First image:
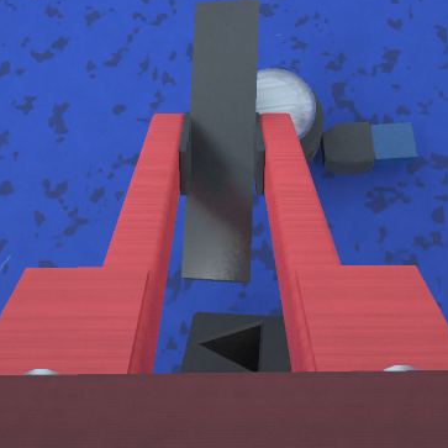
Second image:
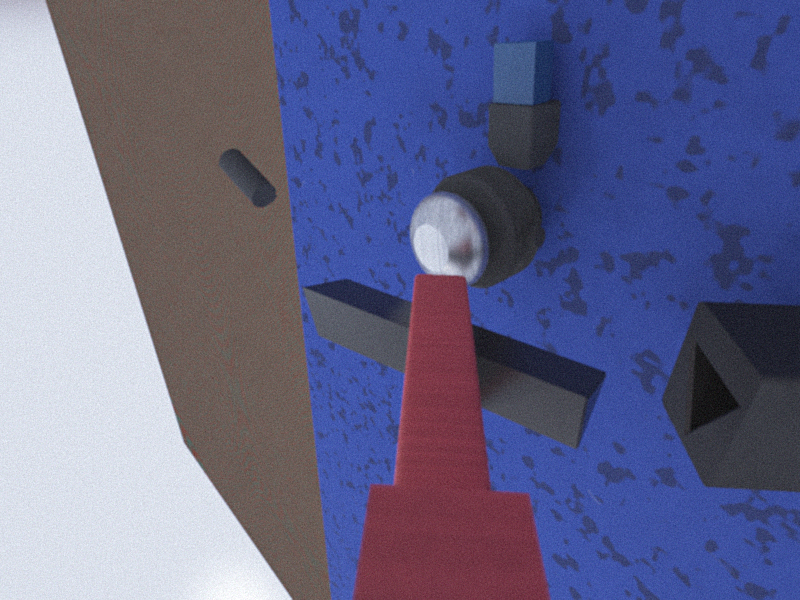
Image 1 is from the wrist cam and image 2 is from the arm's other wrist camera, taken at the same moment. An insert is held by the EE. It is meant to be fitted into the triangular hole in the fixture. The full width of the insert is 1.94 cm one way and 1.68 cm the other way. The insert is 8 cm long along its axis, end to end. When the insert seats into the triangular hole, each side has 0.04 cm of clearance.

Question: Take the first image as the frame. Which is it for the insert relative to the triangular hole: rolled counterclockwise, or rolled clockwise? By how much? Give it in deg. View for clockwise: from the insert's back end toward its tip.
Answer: Counterclockwise, 18°
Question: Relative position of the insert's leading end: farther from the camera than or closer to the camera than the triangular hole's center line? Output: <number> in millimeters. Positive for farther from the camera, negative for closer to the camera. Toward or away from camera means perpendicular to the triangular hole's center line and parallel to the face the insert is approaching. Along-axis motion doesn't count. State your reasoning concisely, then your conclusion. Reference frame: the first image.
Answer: The first image: tip at (221, 280), triangular hole at (239, 344)
The second image: tip at (591, 407), triangular hole at (703, 392)
Let g be the gap along the axis, d the offset away from the first image's camera, and s the offset to the right in the first image
s ≈ -5.2 mm
In the first image it looks 16.8 mm out along the axis: 0.75 g + 0.66 d + 0.01 s = 16.8
In the second image it looks 4.5 mm across the axis (down is positive): -0.59 d - 0.81 s = 4.5
Solving: g = 22.9 mm, d = -0.5 mm
Final answer: -0.5
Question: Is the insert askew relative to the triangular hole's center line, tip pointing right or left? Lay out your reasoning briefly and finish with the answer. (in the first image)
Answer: Tip at (221, 280)
50 mm back along its center line: (228, 104)
If it were straight, that would be at (220, 109)
The difference has a component of 6.5 px right
At about 3.73 px/mm, that's 6.5 / 3.73 = 1.7 mm
Its back end leans asin(1.7 / 50) = 2° that way, so its tip points left
Final answer: Left
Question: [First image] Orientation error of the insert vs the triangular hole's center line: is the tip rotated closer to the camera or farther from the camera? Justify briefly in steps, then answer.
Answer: If it were straight, the insert would be seen about 55° from end-on
It's seen about 85° from end-on
Its back end leans 85 - 55 = 30° farther from the camera, so its tip points closer to the camera
Final answer: Closer
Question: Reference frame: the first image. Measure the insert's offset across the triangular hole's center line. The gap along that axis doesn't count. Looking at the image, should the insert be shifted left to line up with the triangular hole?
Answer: No
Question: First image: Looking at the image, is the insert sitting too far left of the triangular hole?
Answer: Yes
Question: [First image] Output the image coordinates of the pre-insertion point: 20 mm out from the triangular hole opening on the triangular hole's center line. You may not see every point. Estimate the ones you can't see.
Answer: (239, 287)
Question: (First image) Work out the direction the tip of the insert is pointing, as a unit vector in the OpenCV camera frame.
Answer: [-0.04, 0.99, -0.15]
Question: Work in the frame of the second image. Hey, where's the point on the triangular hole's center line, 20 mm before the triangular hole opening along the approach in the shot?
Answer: (609, 387)
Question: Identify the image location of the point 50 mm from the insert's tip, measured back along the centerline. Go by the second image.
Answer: (405, 333)
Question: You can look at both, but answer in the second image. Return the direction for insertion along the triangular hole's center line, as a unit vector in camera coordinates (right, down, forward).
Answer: [1.00, 0.04, -0.05]
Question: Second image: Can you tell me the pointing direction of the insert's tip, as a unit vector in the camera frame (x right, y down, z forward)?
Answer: [0.83, 0.30, -0.47]
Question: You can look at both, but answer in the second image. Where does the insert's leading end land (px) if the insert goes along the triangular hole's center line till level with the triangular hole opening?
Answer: (697, 412)
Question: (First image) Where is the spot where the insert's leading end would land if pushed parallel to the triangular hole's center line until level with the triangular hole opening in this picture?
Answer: (221, 345)
